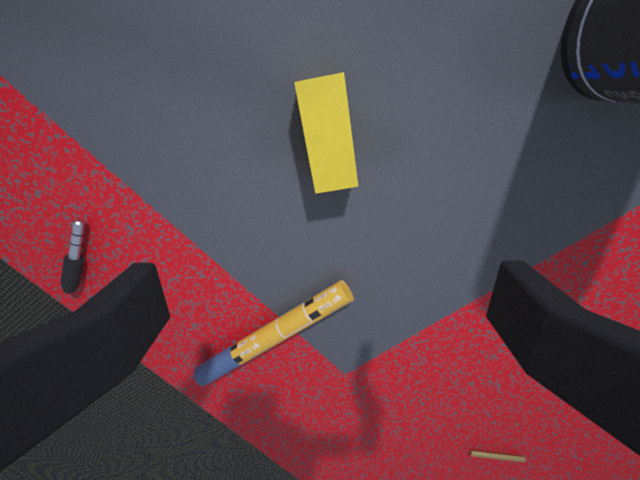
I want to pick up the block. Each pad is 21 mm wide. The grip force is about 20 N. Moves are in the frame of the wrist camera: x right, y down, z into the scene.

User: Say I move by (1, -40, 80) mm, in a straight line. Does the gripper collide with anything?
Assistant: No
